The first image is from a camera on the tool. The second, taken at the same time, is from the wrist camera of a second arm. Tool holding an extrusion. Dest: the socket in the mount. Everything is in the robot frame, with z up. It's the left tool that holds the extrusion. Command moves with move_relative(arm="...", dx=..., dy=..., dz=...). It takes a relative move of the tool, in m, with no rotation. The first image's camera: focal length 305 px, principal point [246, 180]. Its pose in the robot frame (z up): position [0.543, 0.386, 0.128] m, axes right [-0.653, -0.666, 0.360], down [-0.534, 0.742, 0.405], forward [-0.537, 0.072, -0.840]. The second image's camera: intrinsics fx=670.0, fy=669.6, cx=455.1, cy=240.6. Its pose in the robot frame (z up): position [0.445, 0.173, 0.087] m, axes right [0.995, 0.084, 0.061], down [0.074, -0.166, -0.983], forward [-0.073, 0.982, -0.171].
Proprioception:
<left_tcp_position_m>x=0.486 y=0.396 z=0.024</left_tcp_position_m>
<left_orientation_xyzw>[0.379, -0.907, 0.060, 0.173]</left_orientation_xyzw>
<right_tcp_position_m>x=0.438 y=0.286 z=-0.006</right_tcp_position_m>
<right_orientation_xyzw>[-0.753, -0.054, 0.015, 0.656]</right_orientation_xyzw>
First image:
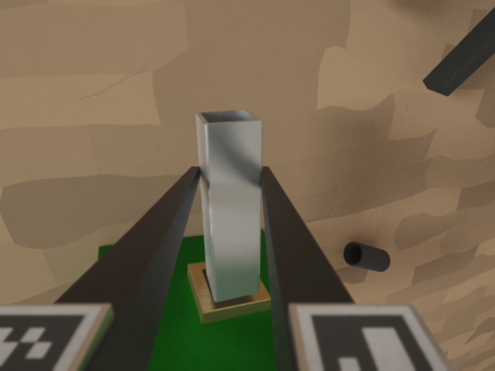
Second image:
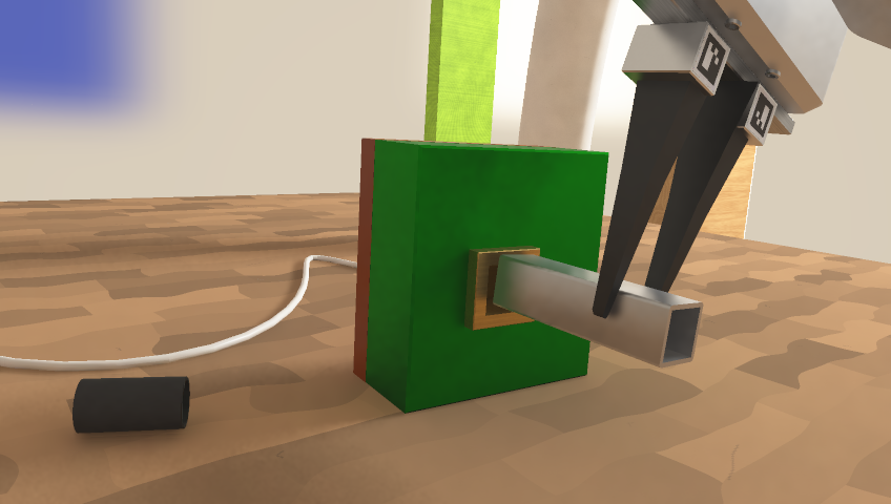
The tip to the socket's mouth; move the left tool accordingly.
move_relative(arm="left", dx=-0.002, dy=0.003, dz=-0.005)

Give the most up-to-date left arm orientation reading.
[0.379, -0.907, 0.060, 0.173]

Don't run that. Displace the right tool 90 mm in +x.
move_relative(arm="right", dx=0.090, dy=0.000, dz=0.000)
